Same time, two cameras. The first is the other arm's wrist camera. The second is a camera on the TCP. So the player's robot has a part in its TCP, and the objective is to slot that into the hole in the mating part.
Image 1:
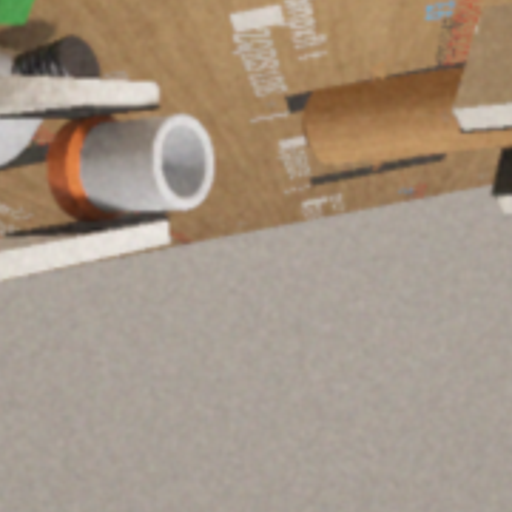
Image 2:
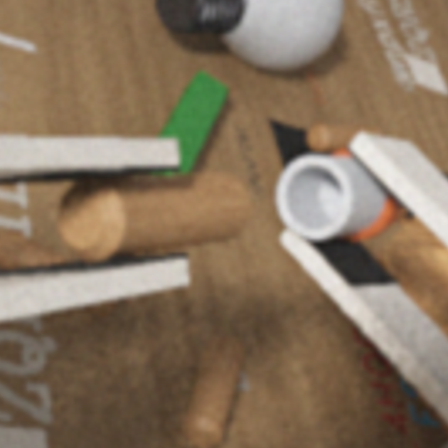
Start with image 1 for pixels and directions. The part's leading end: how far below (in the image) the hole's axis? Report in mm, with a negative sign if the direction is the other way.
-4

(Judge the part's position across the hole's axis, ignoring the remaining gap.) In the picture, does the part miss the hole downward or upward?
It misses upward in the picture.

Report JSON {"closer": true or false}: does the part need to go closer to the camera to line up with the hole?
{"closer": true}

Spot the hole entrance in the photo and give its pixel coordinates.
(186, 161)

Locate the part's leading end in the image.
(314, 127)

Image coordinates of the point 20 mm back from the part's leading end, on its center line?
(433, 112)

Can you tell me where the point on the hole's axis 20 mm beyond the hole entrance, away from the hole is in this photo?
(287, 152)

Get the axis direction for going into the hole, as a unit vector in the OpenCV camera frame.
[-0.84, 0.09, 0.53]

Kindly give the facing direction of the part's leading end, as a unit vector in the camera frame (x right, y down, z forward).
[-0.85, 0.11, 0.52]

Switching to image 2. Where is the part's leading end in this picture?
(226, 206)

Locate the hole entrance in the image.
(312, 197)

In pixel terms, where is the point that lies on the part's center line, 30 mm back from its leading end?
(116, 217)

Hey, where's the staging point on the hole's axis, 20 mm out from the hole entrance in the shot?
(260, 201)

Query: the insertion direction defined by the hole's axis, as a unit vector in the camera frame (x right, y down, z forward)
[0.40, -0.02, 0.92]

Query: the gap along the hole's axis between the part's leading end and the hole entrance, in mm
23 mm

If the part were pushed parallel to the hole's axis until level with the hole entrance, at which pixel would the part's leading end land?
(290, 200)

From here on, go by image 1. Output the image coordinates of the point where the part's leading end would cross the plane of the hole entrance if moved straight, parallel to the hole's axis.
(196, 138)
